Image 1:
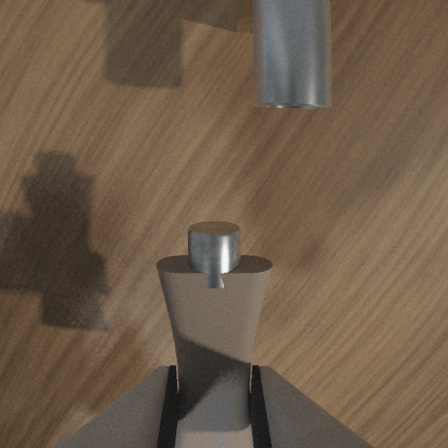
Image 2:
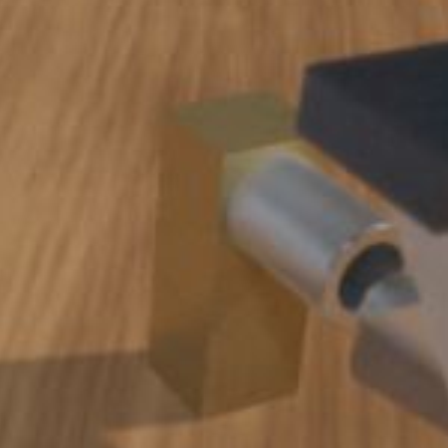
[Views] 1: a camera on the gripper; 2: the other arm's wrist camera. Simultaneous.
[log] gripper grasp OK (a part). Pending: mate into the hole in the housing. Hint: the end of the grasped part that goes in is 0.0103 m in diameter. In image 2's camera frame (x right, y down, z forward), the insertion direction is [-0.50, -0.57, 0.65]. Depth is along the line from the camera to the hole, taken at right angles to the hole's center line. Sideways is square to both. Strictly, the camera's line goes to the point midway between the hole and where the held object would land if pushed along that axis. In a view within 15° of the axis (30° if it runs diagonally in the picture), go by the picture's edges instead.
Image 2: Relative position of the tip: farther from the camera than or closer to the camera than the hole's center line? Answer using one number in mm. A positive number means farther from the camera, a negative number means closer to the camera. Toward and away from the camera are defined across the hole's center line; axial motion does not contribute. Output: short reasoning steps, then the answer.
Image 2: tip at x=389, y=306, hole at x=370, y=278
Image 1: tip at x=214, y=227, hole at x=292, y=107
Let g be the gap along the axis, d the offset away from image 2's camera, and s the offset downward in image 2
s ≈ 1.3 mm
In image 2 it looks 3.9 mm out along the axis: 0.75 g + 0.66 d = 3.9
In image 1 it looks 22.9 mm out along the axis: 1.0 g + 0.04 d + 0.03 s = 22.9
Solving: g = 23.7 mm, d = -21.0 mm
Answer: -21.0

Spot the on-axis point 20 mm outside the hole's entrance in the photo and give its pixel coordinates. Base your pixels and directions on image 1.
x=289, y=196

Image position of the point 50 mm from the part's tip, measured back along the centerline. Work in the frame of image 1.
x=214, y=421

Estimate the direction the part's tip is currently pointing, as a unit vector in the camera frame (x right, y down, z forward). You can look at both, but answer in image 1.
[0.00, -0.97, -0.26]

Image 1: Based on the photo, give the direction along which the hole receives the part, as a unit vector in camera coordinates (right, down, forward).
[0.00, -0.97, -0.26]

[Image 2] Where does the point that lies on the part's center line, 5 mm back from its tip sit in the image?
x=414, y=325

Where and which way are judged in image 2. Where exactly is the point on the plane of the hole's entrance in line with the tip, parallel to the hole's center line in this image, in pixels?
x=284, y=223

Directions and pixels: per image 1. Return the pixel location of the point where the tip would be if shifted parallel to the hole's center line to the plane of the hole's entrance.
x=214, y=102

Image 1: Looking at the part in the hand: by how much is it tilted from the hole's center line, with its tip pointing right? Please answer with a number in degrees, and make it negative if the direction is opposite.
0
